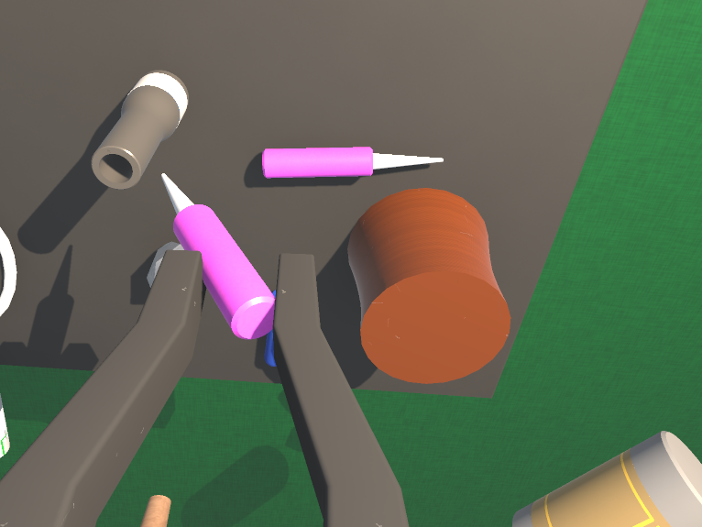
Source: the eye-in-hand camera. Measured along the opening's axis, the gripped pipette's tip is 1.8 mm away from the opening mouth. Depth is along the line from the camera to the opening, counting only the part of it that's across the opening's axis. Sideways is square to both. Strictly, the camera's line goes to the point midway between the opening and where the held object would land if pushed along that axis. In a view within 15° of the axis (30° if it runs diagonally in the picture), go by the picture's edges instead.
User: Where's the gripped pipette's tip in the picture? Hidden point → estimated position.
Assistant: (163, 175)
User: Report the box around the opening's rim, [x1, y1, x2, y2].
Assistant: [99, 153, 132, 183]
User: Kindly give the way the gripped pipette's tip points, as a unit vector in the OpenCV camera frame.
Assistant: [-0.50, -0.53, 0.68]
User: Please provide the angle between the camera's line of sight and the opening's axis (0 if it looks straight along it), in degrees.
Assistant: 32°
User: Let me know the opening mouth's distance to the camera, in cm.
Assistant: 21.0 cm
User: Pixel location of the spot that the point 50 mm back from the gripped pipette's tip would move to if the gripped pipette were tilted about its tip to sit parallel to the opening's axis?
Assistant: (119, 266)
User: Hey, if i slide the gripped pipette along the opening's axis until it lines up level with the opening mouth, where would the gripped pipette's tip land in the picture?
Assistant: (164, 173)
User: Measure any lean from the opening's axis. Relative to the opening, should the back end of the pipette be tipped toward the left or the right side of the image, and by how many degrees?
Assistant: Toward the left side, 24 degrees
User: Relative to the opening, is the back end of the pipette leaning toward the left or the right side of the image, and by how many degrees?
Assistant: Toward the right side, 24 degrees
